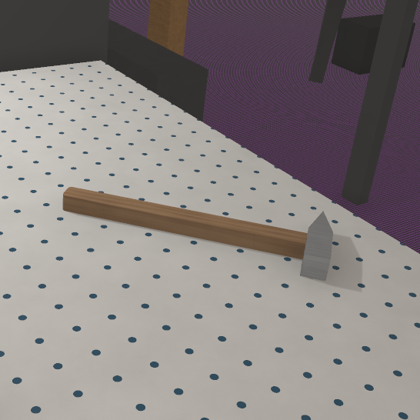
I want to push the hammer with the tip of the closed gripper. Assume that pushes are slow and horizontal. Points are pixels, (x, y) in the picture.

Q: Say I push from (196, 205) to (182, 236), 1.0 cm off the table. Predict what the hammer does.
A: It slides, and turns counterclockwise by about 25° (seen from above).

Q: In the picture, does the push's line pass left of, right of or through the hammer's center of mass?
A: Left of it

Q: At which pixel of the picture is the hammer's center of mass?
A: (296, 243)

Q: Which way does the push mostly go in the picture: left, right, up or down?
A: down
